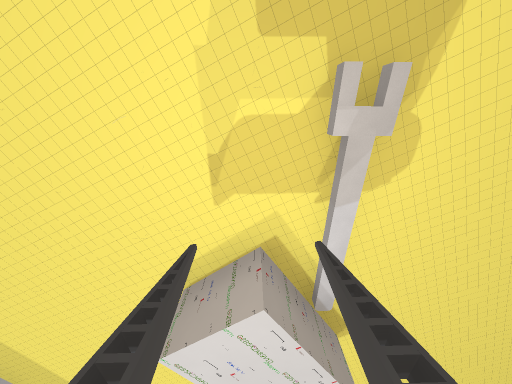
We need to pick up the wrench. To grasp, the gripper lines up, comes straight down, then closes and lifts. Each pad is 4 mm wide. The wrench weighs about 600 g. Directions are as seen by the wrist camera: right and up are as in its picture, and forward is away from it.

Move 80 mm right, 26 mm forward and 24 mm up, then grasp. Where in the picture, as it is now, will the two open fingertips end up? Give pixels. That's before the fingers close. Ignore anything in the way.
(295, 211) and (394, 209)

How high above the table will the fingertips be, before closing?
16 mm

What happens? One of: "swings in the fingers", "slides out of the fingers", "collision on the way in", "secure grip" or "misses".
misses
